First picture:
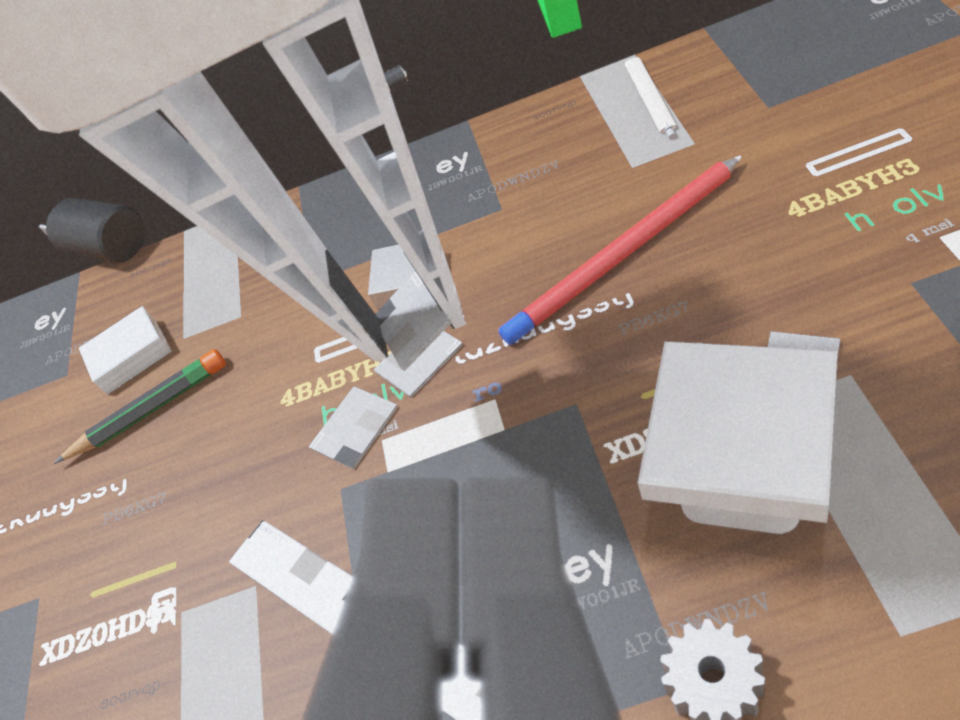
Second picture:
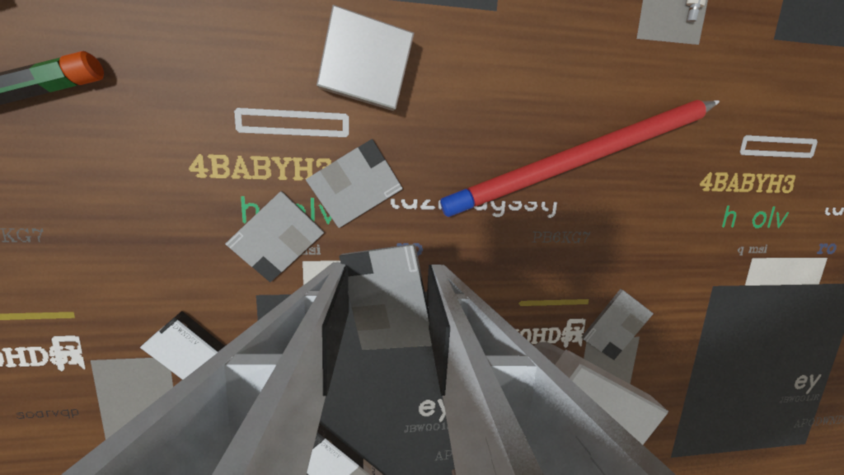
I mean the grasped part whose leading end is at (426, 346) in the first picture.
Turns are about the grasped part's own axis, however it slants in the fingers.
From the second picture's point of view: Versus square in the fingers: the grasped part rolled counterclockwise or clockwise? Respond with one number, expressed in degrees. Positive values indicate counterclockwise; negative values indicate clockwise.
-18
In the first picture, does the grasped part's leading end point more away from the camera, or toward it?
toward
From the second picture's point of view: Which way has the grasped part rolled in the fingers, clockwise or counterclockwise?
clockwise
